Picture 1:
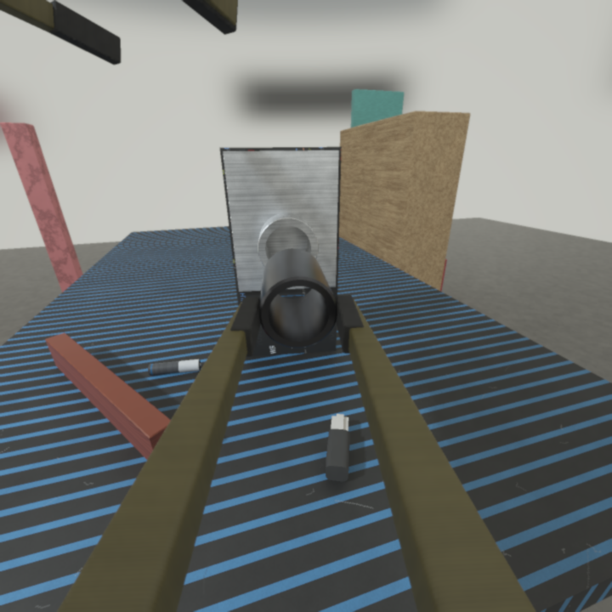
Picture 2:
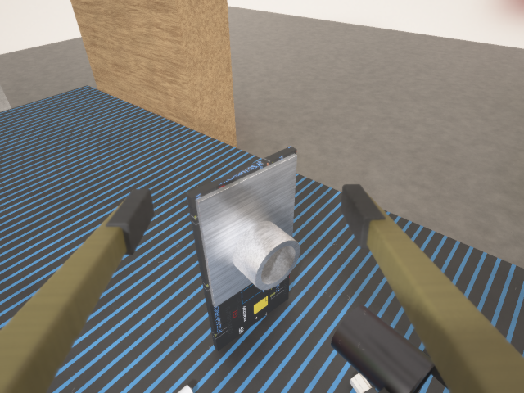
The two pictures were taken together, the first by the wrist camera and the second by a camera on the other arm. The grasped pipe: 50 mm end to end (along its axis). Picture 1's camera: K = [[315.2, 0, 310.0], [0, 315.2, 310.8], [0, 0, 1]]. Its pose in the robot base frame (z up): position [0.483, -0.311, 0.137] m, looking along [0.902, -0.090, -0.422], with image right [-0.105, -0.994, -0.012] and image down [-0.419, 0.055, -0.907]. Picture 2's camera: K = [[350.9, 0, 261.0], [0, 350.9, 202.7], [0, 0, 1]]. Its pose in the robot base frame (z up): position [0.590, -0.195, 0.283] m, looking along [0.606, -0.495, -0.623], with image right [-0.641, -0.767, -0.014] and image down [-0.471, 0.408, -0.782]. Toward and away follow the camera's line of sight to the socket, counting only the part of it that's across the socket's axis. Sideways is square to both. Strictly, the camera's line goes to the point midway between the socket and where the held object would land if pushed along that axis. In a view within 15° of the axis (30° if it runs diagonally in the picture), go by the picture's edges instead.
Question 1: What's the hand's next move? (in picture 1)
It's lined up and straight, so slide it straight in.
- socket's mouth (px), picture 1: (288, 249)
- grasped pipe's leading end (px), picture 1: (292, 277)
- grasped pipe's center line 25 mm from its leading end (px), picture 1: (295, 293)
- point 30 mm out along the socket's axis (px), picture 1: (290, 259)
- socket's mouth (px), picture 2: (278, 265)
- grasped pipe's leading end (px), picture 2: (348, 326)
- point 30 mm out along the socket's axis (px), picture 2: (306, 289)
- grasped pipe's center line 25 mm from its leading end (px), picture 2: (381, 354)
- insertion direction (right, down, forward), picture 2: [-0.64, -0.47, 0.61]
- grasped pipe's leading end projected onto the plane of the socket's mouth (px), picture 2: (278, 265)
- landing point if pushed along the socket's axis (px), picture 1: (287, 249)
